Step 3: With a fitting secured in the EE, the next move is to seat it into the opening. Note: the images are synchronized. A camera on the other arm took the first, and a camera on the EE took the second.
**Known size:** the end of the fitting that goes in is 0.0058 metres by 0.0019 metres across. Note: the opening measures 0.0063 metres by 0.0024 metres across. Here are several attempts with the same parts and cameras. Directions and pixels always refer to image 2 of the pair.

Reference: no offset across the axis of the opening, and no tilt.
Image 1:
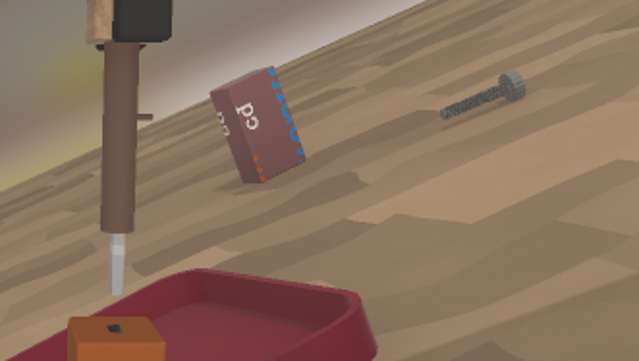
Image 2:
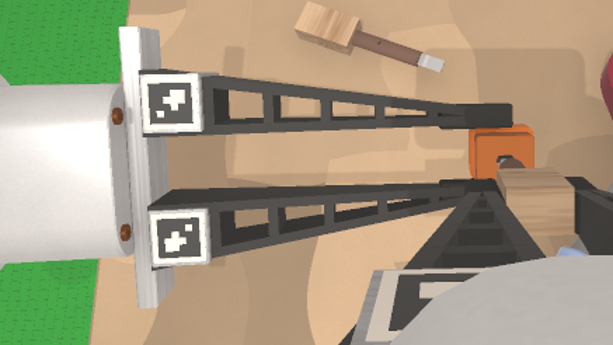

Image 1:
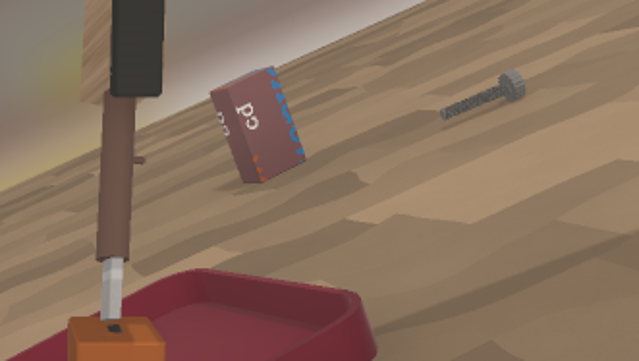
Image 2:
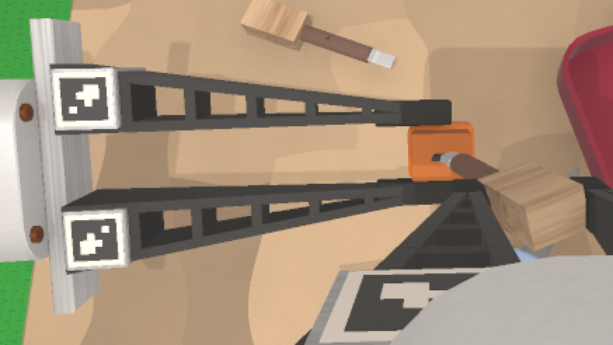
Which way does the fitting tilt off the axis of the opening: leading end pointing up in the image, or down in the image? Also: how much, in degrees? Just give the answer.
up, 4°
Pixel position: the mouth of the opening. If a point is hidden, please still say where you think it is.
[441, 157]
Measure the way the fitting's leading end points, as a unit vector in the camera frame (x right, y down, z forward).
[-0.37, -0.16, 0.92]
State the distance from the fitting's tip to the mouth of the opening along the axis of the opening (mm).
1.1 mm

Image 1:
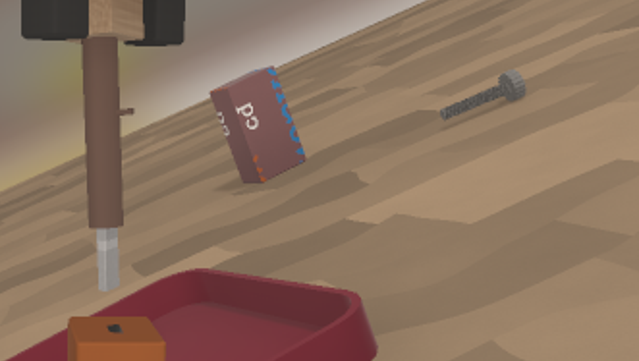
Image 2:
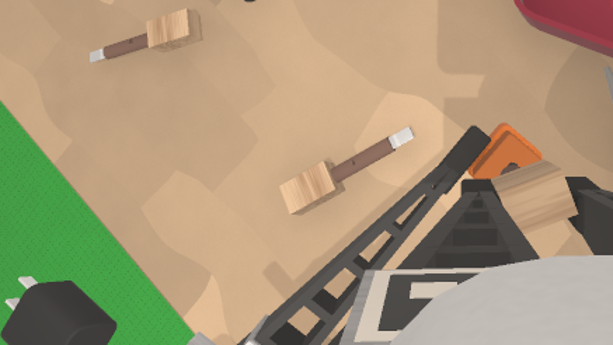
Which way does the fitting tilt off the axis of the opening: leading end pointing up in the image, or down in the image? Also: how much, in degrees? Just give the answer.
down, 4°
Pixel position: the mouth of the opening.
[508, 169]
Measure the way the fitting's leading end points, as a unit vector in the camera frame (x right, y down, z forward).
[-0.02, -0.04, 1.00]
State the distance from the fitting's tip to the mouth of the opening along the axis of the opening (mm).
7.1 mm

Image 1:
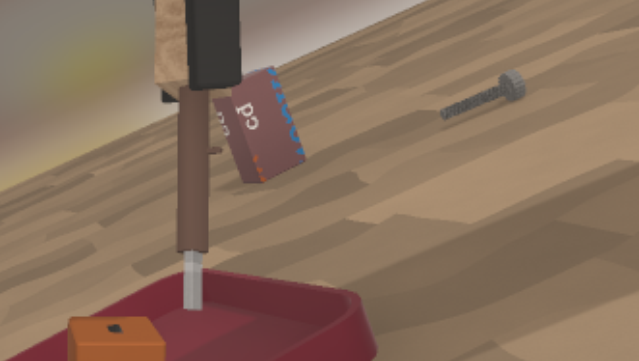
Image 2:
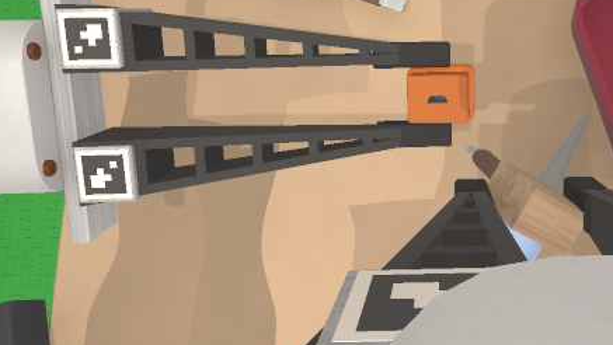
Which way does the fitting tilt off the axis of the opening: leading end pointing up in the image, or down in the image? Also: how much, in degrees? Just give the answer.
up, 1°
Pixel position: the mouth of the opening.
[437, 99]
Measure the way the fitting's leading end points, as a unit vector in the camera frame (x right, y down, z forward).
[-0.22, -0.20, 0.96]
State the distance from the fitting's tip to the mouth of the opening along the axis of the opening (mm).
0.7 mm
